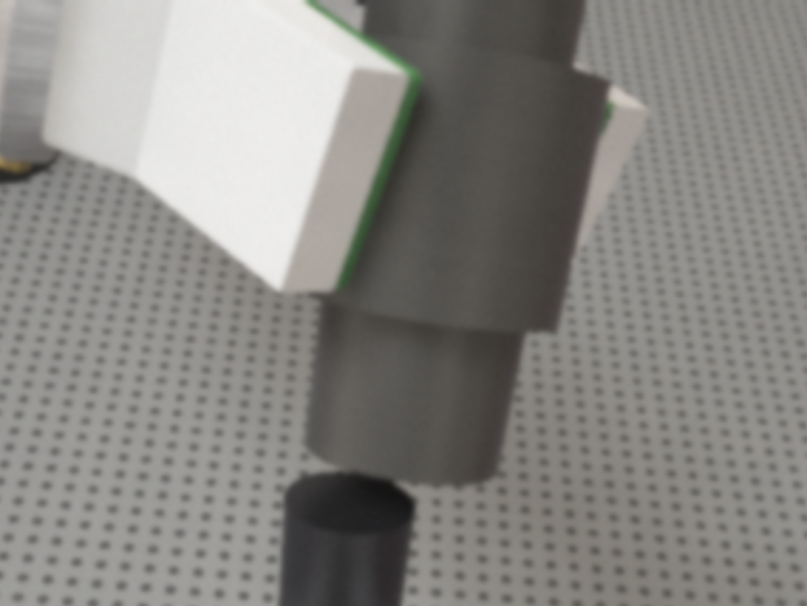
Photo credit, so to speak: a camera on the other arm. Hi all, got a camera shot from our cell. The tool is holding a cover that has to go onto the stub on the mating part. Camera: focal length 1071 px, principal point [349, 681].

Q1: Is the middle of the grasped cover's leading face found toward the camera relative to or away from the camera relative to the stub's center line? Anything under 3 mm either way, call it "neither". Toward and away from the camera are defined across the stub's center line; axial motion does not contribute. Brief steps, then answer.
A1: Leading end at [400, 457], stub at [349, 501]
Gap along the axis ≈ 5.4 mm
Pushed straight on, it lands at [396, 492]
Its miss has a component of 14.0 px away from the camera
Scale that way ≈ 3.38 px/mm
Offset = 14.0 / 3.38 = 4.1 mm
Answer: Away
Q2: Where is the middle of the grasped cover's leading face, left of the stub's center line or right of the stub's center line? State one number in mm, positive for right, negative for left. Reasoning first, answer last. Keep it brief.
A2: Leading end at [400, 457], stub at [349, 501]
Gap along the axis ≈ 5.4 mm
Pushed straight on, it lands at [396, 492]
Its miss has a component of 44.9 px right
Scale that way ≈ 7.21 px/mm
Offset = 44.9 / 7.21 = 6.2 mm
Answer: 6.2
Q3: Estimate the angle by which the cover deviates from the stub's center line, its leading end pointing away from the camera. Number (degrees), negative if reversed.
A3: -12
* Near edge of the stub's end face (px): [345, 533]
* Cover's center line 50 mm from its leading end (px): [469, 38]
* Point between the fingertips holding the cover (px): [481, 193]
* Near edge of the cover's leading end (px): [400, 482]
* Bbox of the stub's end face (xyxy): [283, 470, 415, 534]
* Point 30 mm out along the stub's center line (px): [371, 278]
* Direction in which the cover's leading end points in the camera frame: [-0.14, 0.89, 0.43]
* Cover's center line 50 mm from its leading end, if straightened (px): [453, 36]
